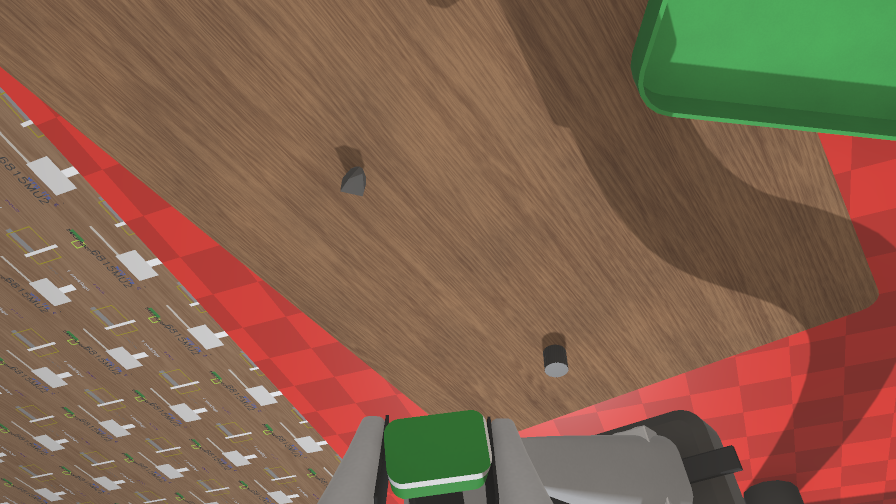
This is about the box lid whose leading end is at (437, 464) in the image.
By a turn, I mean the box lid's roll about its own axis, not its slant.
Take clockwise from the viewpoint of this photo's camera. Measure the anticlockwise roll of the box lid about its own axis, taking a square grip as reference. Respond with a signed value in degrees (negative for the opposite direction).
+8
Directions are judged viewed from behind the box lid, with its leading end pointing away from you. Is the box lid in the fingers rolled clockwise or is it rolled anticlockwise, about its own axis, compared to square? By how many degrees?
8° anticlockwise
